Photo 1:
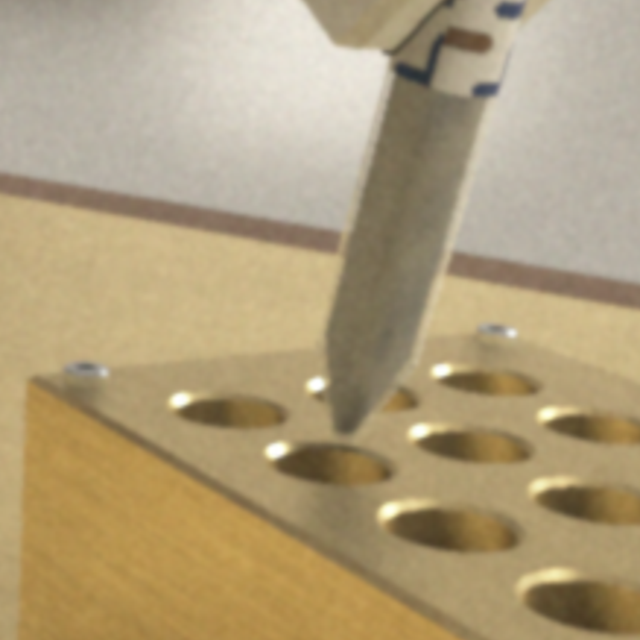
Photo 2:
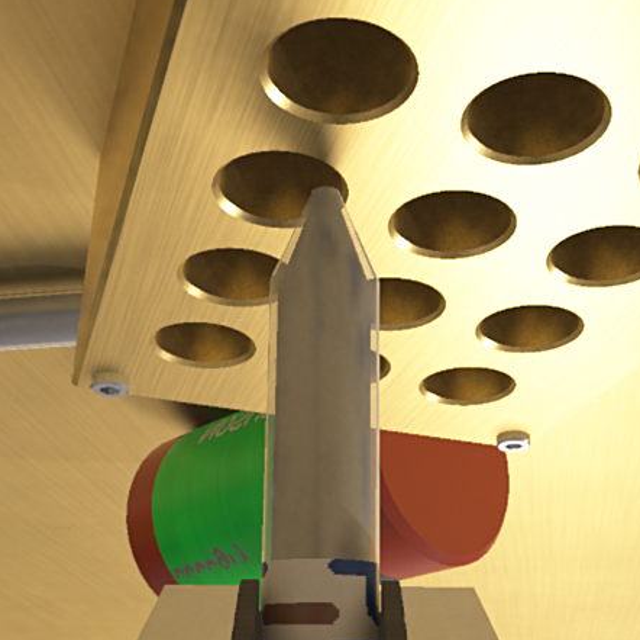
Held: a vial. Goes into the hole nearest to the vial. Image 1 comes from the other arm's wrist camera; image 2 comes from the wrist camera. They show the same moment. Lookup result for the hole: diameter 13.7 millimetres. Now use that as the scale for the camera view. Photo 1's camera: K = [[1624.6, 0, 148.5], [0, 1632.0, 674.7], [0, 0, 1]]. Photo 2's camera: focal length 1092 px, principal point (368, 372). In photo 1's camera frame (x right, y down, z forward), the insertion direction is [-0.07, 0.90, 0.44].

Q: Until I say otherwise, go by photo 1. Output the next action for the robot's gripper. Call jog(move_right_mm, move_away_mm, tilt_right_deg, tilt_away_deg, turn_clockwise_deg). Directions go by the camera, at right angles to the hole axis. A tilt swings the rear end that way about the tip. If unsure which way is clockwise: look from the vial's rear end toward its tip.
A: jog(-0.9, -5.4, -8, 5, 0)
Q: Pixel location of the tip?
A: (342, 436)
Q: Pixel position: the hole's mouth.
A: (330, 462)
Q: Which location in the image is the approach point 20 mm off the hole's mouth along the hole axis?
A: (352, 281)
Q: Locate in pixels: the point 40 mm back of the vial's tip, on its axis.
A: (443, 75)
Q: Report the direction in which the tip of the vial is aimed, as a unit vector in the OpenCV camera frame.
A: [-0.19, 0.83, 0.52]
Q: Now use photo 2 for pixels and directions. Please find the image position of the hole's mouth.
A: (280, 191)
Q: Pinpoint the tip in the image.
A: (325, 192)
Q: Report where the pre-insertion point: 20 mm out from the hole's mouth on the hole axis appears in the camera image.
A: (273, 355)
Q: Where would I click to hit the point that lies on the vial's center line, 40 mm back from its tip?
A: (320, 568)
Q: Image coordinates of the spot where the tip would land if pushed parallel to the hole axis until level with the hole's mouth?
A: (326, 181)
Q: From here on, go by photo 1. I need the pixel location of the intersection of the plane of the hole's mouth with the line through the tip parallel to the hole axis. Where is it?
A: (340, 448)
